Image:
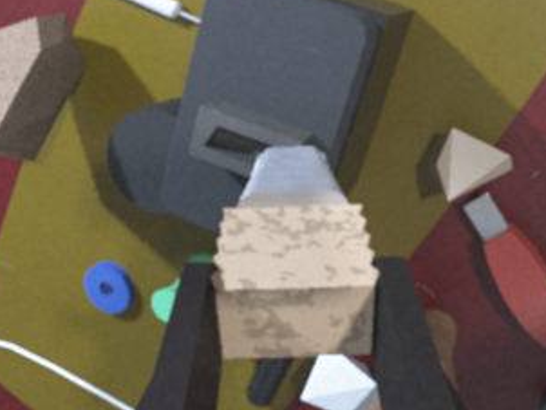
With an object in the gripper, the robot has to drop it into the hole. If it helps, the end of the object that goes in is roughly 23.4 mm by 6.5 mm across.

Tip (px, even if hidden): (291,163)
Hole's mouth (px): (243,148)
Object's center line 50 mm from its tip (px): (294,250)
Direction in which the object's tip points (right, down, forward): [-0.01, -0.44, 0.90]
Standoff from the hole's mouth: 0.45 cm
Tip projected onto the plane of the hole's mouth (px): (296,159)

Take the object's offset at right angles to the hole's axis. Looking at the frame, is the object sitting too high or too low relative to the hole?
Too low

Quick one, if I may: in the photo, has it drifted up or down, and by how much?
Down, 2.1 mm

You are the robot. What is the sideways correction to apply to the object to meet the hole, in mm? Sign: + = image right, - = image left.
-16.5 mm

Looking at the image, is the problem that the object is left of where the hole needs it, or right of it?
It's right of it.

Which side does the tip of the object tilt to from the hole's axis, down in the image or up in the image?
Up

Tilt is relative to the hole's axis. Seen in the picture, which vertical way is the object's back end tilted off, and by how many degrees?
Down, 6°

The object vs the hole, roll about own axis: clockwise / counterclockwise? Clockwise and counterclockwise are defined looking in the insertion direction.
Counterclockwise

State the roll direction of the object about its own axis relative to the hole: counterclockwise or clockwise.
Counterclockwise

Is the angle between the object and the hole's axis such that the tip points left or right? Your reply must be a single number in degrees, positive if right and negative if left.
-17

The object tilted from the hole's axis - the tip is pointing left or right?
Left
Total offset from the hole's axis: 1.66 cm
